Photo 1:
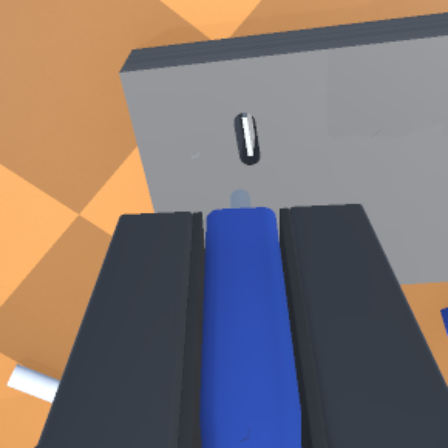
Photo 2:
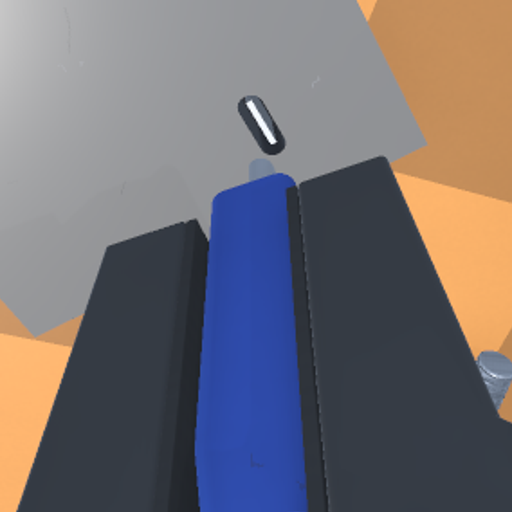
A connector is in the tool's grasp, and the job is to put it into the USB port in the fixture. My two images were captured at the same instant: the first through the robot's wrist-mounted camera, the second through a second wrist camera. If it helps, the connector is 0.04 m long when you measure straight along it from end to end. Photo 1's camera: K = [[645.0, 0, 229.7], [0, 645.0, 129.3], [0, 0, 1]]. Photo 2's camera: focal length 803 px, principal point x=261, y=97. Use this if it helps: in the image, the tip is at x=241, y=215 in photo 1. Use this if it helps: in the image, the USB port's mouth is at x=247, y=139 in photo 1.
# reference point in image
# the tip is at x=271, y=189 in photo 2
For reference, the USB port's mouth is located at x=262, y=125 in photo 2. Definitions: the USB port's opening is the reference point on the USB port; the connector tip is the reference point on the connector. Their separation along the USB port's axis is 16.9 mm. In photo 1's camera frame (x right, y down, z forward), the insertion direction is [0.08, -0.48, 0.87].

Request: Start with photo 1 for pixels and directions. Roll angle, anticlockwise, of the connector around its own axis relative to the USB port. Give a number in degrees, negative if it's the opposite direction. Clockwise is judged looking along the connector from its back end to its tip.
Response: -6
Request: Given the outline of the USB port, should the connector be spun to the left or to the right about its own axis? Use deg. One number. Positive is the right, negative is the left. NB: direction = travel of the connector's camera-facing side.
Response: -6
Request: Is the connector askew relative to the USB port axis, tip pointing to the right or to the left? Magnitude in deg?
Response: 5° left
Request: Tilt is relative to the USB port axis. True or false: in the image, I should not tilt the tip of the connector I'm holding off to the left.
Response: True
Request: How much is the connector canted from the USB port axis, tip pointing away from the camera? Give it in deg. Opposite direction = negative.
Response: 1
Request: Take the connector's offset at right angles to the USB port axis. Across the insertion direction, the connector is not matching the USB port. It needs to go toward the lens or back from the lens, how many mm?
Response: Toward the lens, 2 mm.
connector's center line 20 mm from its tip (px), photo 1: x=246, y=331
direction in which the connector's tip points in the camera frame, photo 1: [-0.01, -0.47, 0.88]
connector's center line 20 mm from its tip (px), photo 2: x=277, y=332
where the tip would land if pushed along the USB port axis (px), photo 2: x=256, y=115
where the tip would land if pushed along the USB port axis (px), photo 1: x=248, y=148
